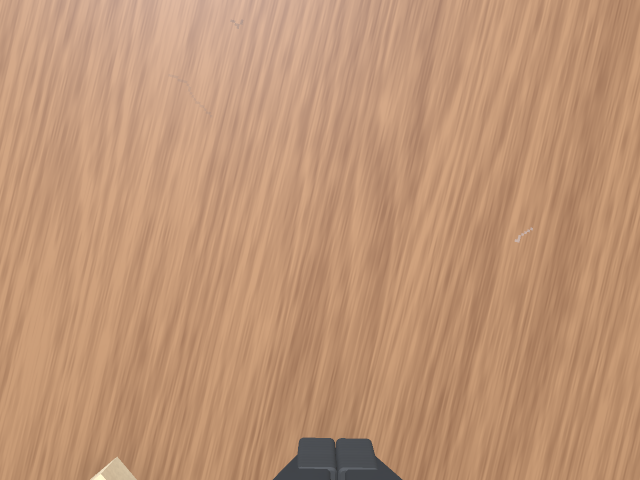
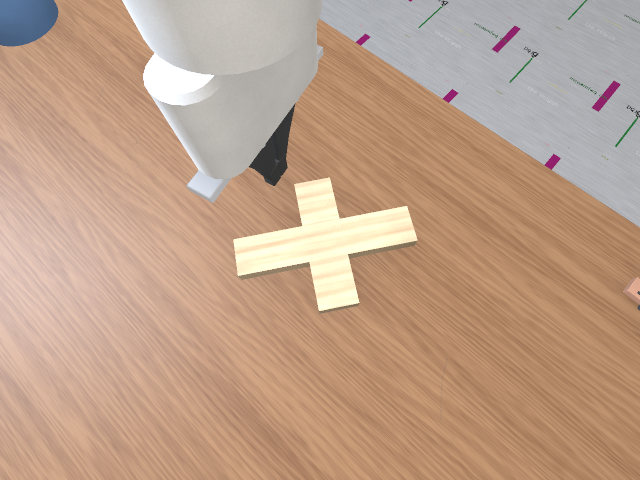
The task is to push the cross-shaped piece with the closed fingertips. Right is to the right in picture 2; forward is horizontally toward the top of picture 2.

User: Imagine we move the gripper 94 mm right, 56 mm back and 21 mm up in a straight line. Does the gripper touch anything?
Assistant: Yes.
